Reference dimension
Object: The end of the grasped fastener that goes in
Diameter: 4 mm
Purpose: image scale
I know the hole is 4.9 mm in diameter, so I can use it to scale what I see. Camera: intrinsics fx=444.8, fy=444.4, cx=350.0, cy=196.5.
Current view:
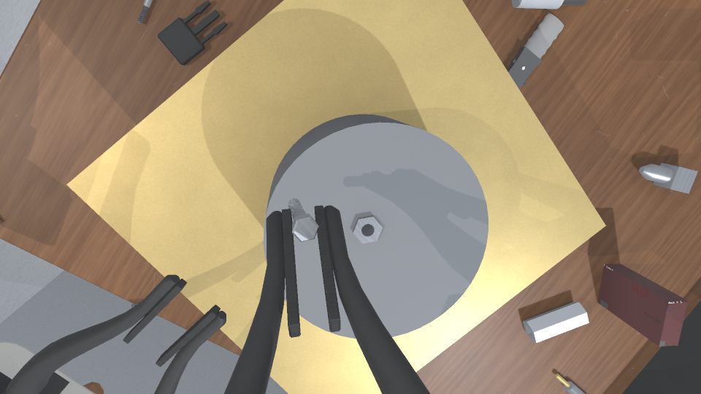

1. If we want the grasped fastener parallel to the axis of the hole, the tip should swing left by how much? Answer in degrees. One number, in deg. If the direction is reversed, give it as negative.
-6
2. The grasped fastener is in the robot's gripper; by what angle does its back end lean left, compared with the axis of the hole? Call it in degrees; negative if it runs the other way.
-6
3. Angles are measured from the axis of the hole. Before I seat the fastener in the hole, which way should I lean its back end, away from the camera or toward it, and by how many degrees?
Toward the camera, by 4 degrees.
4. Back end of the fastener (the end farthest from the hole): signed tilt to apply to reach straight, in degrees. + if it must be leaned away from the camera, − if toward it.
-4°
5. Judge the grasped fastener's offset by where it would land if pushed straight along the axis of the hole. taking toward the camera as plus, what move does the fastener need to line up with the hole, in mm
-24 mm
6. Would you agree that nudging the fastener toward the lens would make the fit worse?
Yes
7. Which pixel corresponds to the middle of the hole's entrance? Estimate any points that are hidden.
[367, 230]
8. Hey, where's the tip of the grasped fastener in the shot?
[294, 204]
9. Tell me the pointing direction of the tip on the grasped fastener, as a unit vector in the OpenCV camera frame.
[-0.25, -0.27, 0.93]
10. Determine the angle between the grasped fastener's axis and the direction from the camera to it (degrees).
18 deg
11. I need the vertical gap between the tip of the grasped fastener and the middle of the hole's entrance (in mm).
23 mm
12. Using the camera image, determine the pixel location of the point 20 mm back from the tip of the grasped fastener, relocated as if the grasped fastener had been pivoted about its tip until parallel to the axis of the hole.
[294, 224]
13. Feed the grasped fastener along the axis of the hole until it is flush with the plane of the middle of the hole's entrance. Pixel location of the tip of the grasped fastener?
[293, 187]
